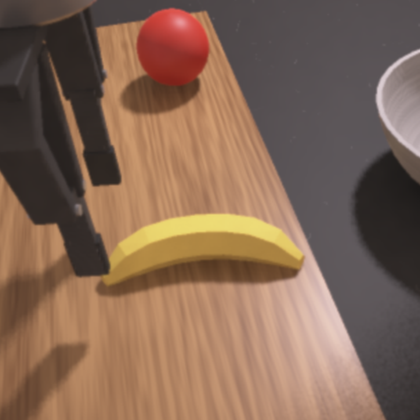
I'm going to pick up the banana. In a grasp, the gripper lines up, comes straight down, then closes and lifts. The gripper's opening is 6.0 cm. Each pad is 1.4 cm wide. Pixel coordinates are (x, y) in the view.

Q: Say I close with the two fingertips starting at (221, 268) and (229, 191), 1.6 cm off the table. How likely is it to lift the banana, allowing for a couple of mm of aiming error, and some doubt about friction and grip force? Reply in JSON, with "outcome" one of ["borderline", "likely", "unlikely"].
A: {"outcome": "borderline"}
